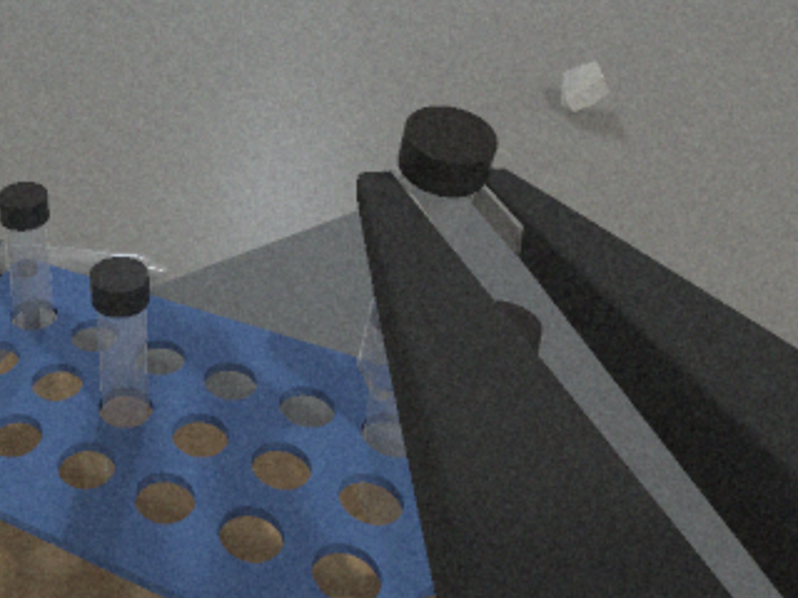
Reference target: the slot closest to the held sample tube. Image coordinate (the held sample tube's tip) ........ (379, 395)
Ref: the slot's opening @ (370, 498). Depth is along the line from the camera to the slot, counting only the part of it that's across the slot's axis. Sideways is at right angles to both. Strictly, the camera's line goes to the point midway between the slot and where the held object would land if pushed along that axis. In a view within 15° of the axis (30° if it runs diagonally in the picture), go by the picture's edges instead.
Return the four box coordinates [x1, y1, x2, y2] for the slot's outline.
[338, 472, 403, 525]

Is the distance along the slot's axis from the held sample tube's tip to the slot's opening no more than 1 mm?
no

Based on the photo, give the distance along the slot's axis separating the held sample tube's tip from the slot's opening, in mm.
27 mm

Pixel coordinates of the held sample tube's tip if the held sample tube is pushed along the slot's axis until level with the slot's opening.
(370, 496)

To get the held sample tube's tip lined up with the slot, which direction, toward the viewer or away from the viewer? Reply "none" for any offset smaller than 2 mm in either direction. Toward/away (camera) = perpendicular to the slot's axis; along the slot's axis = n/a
none

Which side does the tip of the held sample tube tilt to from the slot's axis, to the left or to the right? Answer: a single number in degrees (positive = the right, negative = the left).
-5

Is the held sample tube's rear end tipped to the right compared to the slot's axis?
yes

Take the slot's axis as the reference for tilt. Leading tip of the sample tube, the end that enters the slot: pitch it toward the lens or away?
Toward the lens
